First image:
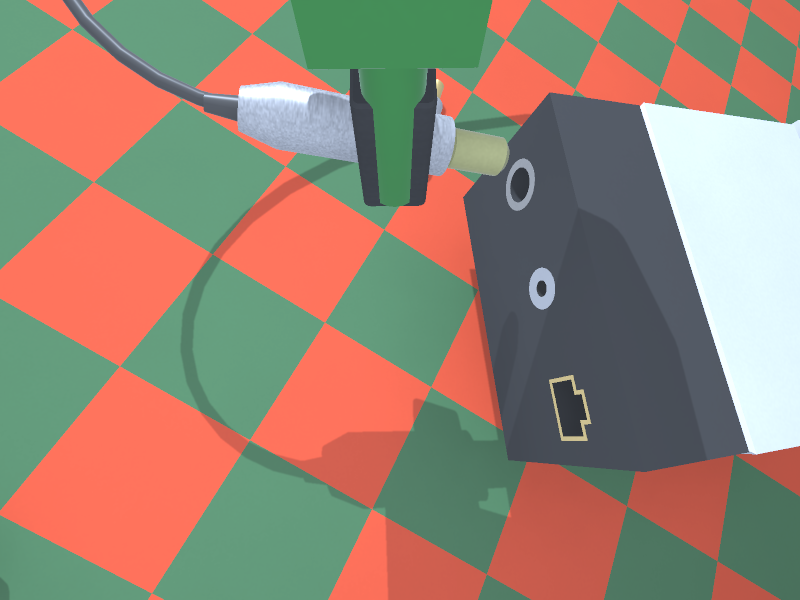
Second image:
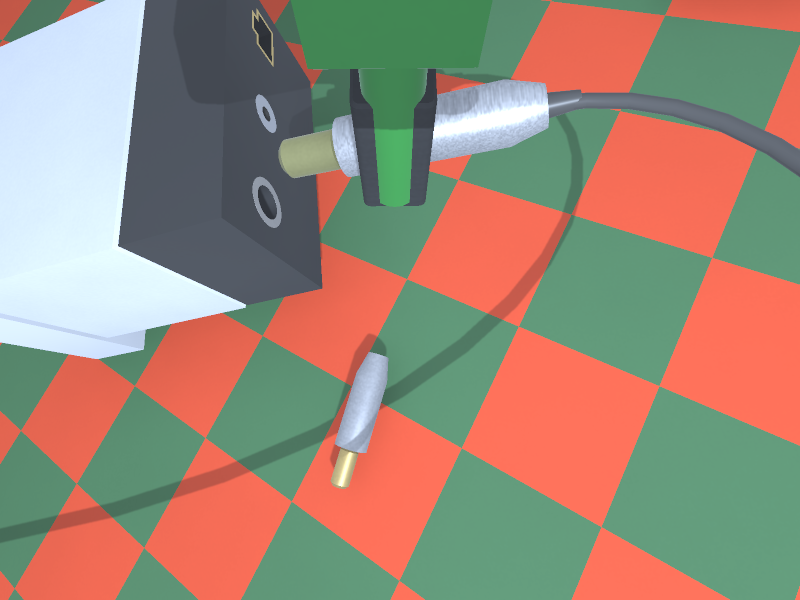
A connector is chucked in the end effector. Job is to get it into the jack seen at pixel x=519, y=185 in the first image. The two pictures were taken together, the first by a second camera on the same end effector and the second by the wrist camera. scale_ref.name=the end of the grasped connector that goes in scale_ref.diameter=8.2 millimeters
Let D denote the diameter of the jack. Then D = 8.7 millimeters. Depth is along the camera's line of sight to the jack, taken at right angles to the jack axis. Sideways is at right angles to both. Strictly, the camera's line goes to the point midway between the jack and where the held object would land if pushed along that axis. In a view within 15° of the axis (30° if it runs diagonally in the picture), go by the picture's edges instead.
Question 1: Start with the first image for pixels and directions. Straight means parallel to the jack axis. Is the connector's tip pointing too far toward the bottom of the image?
Yes
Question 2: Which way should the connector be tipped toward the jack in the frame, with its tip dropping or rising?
rising
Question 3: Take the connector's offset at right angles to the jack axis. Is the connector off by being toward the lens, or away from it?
Toward the lens, 10.0 mm.
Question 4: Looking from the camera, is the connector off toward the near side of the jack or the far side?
Near side
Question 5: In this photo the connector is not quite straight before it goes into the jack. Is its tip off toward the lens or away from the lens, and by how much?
Toward the lens, 3°
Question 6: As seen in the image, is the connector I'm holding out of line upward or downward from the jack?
upward
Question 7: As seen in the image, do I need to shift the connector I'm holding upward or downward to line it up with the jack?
downward
